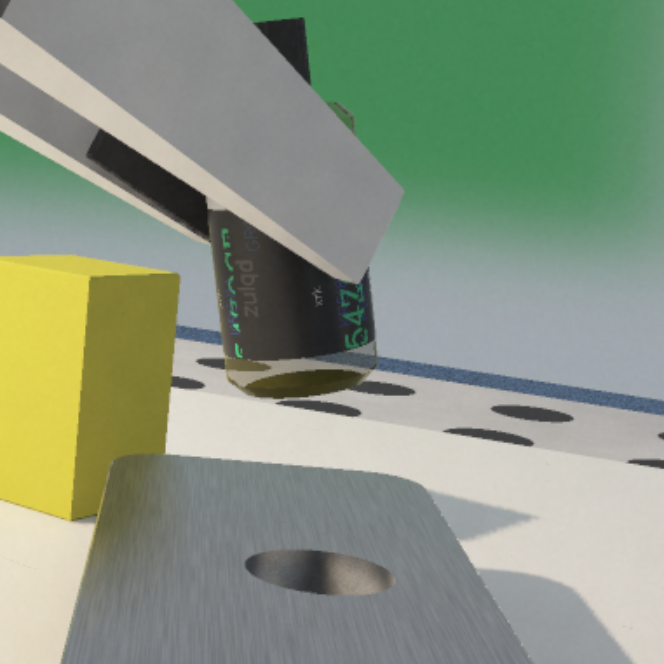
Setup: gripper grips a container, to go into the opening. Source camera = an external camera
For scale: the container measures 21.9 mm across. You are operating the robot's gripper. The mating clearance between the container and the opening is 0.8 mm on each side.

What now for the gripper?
Tilt the container's upper end 12 degrees to the right and 3 degrees away from the viewer, pivoting on its bottom. Move the container 5.2 mm to the right and 11.3 mm away from the viewer. Then guide it straight in.
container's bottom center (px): [303, 383]
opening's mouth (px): [319, 571]
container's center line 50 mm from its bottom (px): [266, 33]
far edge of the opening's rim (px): [321, 551]
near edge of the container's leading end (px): [302, 397]
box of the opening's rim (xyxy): [245, 549, 395, 595]
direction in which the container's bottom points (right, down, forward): [0.11, 0.98, 0.18]
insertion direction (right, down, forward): [-0.09, 0.99, 0.14]
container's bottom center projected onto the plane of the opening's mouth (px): [283, 589]
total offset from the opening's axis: 12.5 mm
